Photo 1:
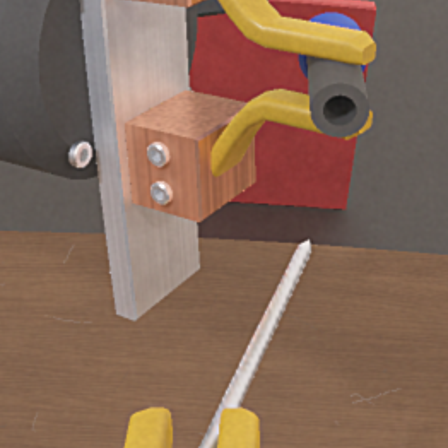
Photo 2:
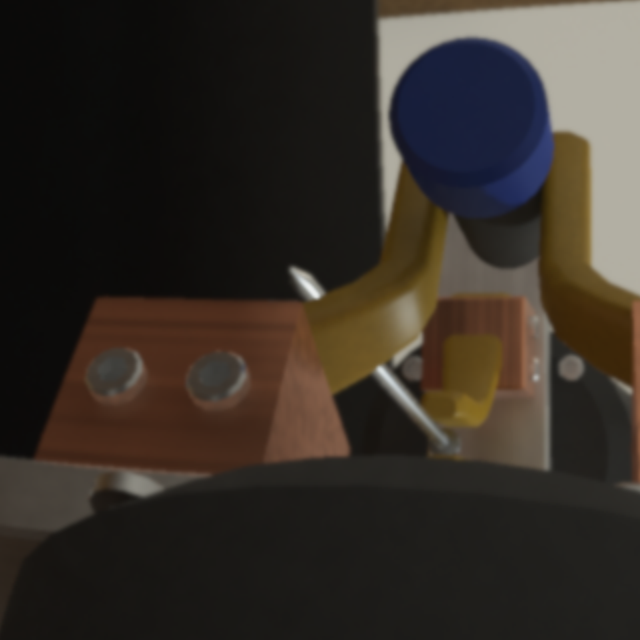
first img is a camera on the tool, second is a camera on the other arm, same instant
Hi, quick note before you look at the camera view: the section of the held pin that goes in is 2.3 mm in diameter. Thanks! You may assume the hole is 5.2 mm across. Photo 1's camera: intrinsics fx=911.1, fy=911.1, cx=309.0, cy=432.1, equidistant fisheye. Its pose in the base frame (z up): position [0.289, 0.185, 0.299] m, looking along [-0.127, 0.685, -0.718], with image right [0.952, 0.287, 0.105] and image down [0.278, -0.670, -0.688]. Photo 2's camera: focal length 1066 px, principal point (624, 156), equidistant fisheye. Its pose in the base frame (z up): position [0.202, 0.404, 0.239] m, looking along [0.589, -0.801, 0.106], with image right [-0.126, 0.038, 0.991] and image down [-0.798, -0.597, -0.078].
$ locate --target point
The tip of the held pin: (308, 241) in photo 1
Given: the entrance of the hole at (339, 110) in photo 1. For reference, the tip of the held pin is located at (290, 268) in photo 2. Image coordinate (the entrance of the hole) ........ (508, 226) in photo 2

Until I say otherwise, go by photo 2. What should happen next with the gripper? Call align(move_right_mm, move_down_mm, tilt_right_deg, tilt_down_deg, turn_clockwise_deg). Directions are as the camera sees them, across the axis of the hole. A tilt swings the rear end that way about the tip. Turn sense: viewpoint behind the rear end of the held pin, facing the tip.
align(23.4, -4.9, -6, -12, 0)
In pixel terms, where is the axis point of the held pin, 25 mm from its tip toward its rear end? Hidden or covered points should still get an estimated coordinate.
(362, 352)
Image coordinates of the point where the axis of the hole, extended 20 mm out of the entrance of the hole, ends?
(523, 269)
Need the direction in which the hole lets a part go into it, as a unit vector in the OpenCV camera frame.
[0.01, -0.32, -0.95]
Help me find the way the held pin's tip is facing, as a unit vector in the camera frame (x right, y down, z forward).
[-0.10, -0.52, -0.85]
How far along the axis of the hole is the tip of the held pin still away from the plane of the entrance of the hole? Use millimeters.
0.1 mm
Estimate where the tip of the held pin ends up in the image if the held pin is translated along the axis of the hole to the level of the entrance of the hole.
(289, 268)
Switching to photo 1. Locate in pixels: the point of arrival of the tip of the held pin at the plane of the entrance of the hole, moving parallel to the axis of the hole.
(308, 240)
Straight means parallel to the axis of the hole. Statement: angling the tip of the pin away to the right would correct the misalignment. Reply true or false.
false
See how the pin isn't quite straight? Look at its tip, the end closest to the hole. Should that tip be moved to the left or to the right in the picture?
Left
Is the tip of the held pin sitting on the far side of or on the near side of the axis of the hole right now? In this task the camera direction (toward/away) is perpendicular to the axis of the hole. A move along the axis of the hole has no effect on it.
far side
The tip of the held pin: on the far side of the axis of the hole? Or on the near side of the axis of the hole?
far side
